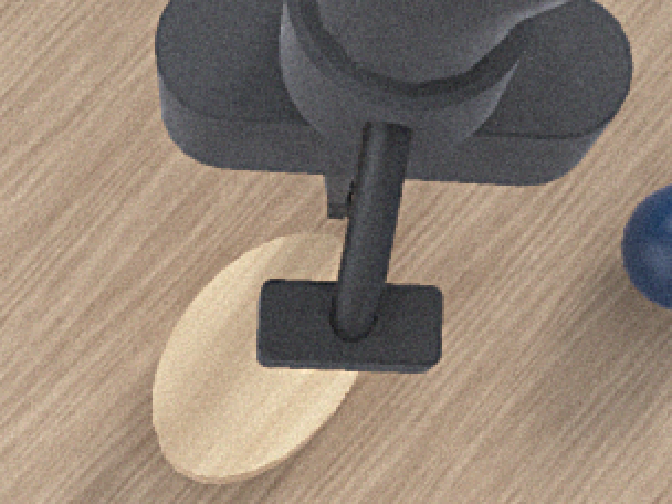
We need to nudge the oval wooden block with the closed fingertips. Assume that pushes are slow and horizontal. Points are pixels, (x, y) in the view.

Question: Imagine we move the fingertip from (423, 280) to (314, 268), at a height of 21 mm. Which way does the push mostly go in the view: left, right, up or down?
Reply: left

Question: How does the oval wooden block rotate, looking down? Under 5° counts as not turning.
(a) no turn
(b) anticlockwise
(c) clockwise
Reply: b
